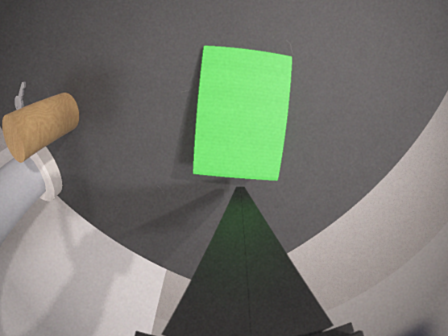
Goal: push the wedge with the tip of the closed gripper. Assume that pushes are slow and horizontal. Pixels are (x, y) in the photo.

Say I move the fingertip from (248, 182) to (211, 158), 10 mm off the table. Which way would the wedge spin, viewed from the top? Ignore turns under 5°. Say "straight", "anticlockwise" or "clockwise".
clockwise
